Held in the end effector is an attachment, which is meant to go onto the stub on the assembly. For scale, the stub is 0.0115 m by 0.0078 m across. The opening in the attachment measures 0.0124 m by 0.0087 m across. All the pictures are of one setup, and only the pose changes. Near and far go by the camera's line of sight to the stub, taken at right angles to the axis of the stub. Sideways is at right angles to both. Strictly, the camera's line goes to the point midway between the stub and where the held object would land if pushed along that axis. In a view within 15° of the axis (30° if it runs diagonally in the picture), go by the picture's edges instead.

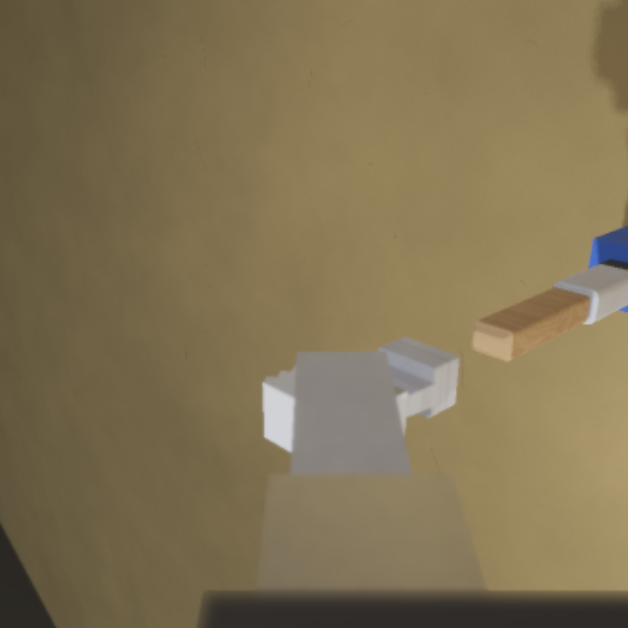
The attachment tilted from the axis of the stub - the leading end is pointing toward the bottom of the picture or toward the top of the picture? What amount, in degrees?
0°
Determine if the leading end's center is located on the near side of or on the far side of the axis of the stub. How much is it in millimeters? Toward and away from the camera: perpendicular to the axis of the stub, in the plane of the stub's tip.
0.0 mm
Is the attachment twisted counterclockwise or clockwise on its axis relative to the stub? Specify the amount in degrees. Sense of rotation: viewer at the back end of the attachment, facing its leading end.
0°
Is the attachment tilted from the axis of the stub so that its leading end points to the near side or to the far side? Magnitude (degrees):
0°
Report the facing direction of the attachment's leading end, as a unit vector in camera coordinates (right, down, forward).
[0.73, -0.30, 0.62]

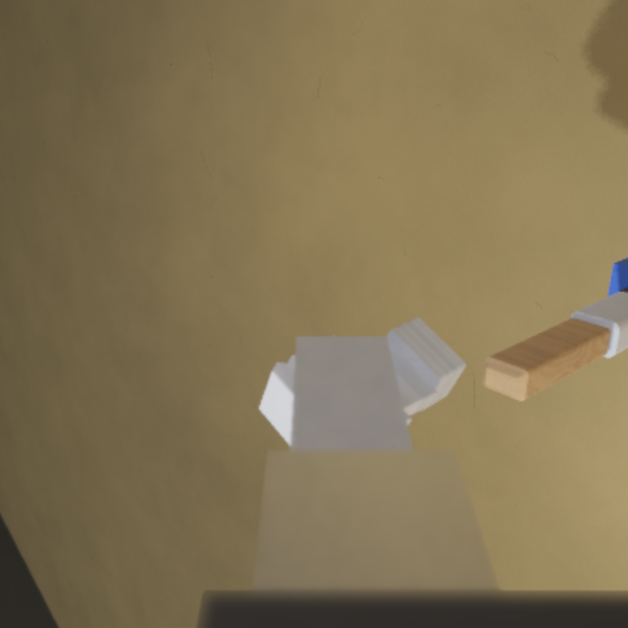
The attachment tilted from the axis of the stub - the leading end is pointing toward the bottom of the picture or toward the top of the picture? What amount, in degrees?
Up, 4°
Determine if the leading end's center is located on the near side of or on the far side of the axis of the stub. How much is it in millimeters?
Far side, 3.4 mm
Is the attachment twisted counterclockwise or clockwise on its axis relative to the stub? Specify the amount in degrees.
Clockwise, 28°
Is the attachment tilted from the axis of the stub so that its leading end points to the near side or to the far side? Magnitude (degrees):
Near side, 3°
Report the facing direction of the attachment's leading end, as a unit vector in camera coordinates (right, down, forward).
[0.74, -0.37, 0.56]

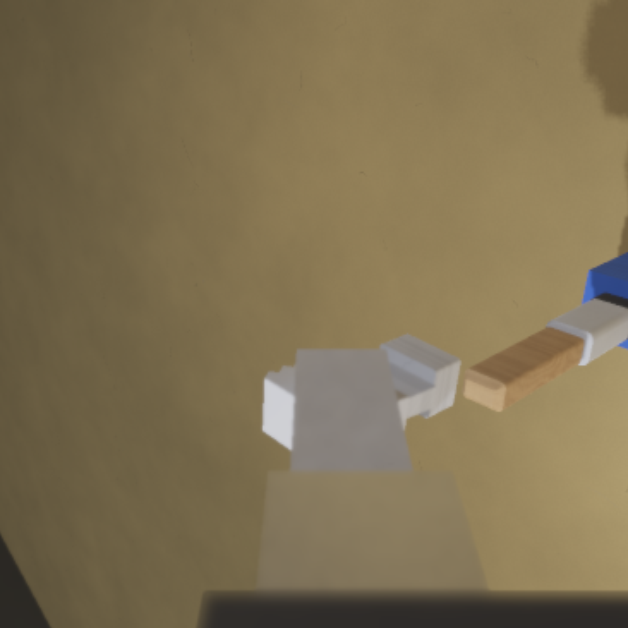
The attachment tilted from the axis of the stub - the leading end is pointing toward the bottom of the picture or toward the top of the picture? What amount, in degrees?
Down, 1°
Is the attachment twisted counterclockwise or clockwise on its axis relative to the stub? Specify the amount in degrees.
Clockwise, 3°
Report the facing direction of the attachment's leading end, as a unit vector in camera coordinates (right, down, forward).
[0.73, -0.30, 0.62]

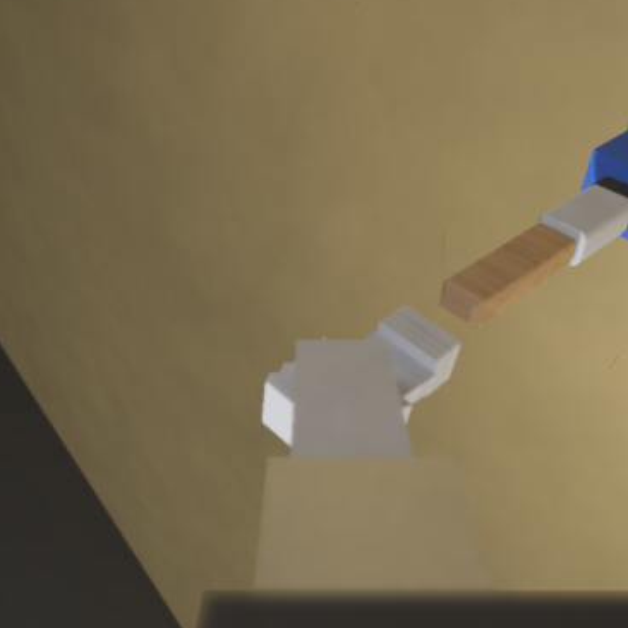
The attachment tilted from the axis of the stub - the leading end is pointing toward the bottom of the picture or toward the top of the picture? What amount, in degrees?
Up, 2°
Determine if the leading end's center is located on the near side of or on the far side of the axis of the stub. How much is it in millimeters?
Far side, 2.9 mm
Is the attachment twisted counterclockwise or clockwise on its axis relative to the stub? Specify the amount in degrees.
Clockwise, 6°
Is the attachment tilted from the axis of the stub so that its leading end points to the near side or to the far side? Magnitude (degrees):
Far side, 2°
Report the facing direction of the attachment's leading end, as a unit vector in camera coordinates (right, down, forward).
[0.69, -0.48, 0.54]

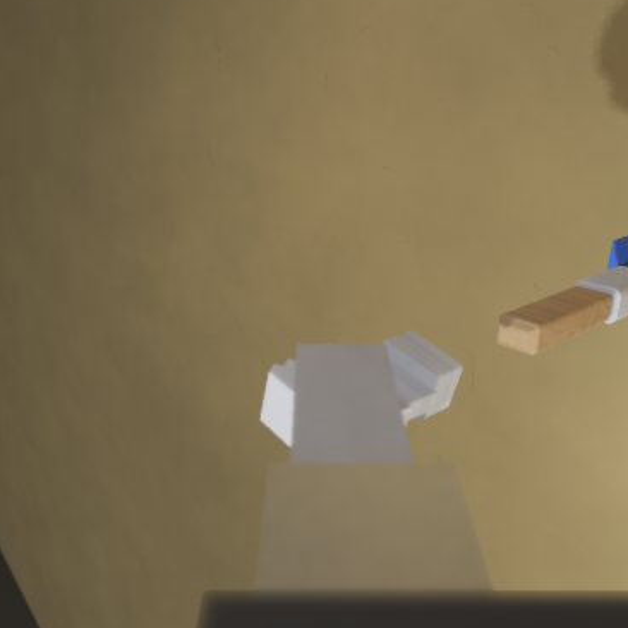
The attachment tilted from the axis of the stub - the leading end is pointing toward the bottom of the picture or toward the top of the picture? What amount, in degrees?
Up, 2°
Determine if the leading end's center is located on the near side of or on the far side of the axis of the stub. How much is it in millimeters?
Far side, 4.2 mm
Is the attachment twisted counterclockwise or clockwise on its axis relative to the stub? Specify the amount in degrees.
Clockwise, 15°
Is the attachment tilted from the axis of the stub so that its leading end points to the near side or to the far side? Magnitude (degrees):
Near side, 1°
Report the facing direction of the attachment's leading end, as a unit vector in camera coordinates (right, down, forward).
[0.73, -0.30, 0.62]

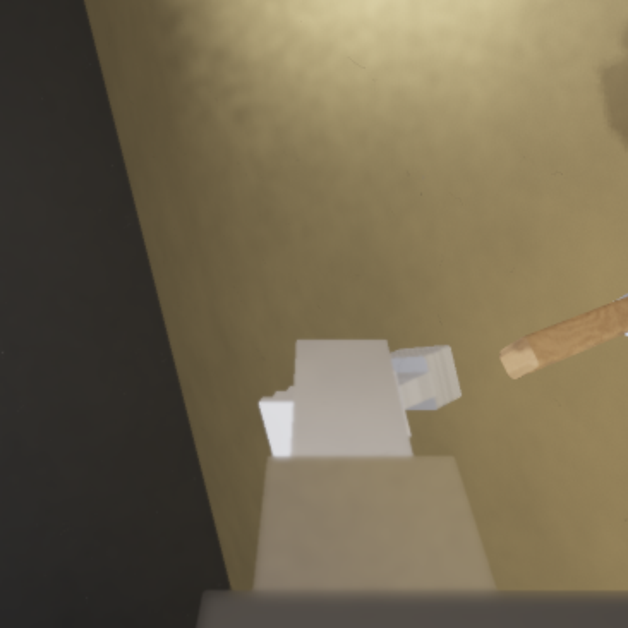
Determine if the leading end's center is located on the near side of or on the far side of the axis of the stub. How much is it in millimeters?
Far side, 0.2 mm
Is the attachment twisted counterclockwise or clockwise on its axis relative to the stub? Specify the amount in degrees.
Clockwise, 21°
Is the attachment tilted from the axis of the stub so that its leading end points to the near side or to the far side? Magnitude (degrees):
Far side, 15°
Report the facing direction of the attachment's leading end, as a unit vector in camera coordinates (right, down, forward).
[0.73, -0.30, 0.62]

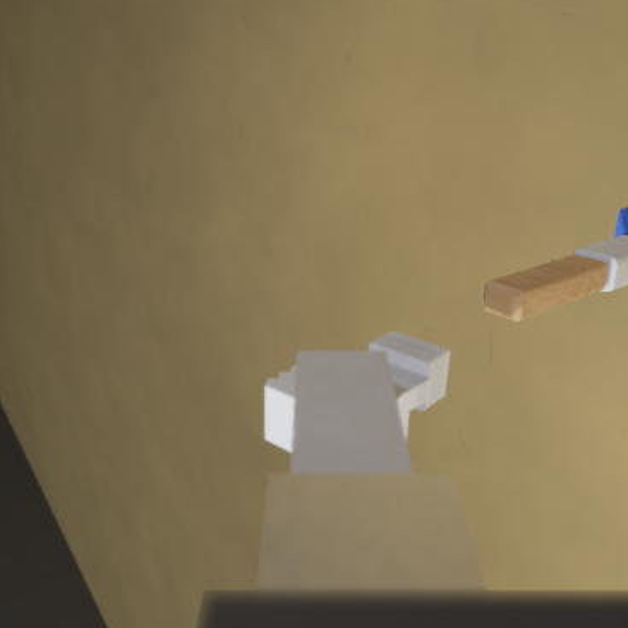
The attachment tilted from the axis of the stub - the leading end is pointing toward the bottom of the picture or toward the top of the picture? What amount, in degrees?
Up, 7°
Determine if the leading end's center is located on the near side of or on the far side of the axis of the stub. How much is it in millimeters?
Far side, 3.8 mm
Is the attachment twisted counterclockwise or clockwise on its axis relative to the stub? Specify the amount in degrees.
Clockwise, 3°
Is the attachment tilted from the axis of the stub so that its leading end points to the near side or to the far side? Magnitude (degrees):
Far side, 9°
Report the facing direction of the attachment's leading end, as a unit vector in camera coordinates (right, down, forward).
[0.63, -0.35, 0.69]

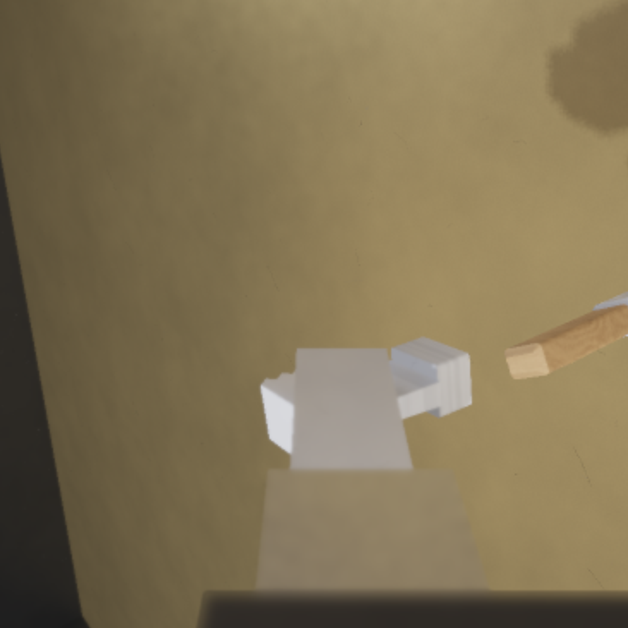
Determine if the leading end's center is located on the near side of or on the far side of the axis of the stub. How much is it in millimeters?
Near side, 3.0 mm
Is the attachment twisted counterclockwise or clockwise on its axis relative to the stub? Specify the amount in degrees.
Clockwise, 21°
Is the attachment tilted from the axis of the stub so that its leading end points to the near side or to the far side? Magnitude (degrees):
Near side, 7°
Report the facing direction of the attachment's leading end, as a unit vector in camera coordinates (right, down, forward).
[0.85, -0.30, 0.43]
